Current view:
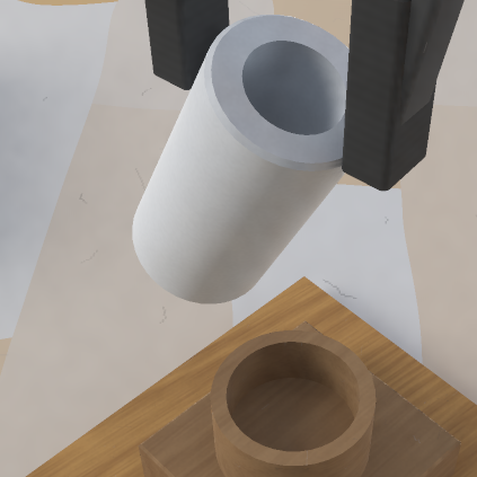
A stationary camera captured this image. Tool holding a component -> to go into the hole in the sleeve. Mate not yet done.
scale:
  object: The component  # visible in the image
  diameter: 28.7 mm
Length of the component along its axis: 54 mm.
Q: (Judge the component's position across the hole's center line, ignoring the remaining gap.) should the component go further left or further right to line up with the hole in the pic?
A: further right
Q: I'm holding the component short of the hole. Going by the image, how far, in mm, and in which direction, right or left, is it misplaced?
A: 17.7 mm, left
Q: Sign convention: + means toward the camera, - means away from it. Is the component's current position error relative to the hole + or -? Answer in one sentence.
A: The error is -.
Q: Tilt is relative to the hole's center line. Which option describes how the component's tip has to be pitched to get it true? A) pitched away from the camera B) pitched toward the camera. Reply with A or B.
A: B
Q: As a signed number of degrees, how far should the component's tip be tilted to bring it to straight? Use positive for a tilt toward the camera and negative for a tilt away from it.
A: +19°
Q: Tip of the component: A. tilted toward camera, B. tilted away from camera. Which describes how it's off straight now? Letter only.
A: B
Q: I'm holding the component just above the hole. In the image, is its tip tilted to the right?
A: No
